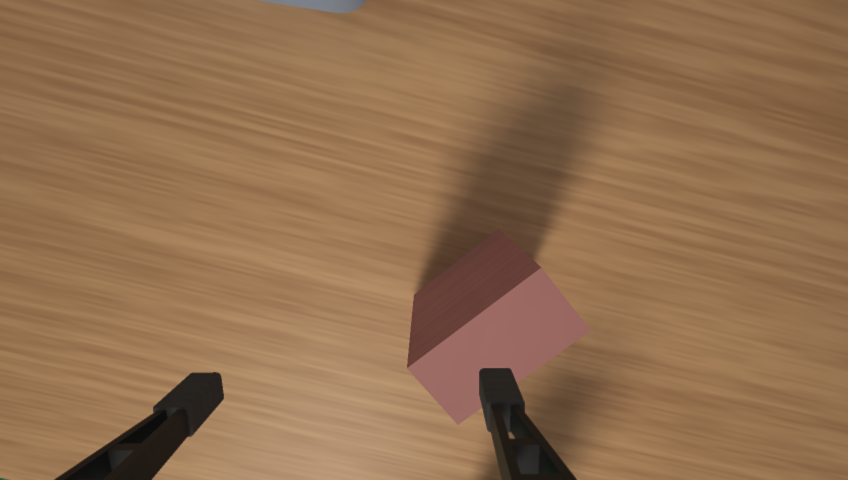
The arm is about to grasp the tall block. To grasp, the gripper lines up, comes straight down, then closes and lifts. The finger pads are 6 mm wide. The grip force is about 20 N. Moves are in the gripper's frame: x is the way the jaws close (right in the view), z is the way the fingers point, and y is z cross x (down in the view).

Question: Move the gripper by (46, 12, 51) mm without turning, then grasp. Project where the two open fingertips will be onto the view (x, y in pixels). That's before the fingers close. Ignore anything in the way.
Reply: (396, 341) and (571, 338)

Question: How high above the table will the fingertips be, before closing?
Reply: 70 mm

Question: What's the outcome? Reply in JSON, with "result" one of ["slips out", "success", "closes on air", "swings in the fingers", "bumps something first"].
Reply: {"result": "success"}
